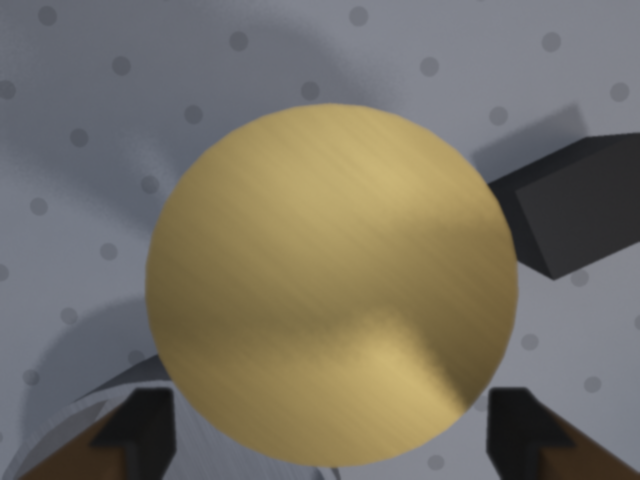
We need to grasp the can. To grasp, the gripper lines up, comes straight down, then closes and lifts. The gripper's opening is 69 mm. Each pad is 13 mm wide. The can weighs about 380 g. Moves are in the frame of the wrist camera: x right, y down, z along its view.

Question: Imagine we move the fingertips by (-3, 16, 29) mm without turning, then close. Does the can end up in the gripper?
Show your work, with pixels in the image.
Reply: Open fingertips: (194, 442) and (442, 443)
Their height above the table: 77 mm
Way in: clear.
Between the pads: nothing. They close 7 mm to the side of it.
Answer: No.
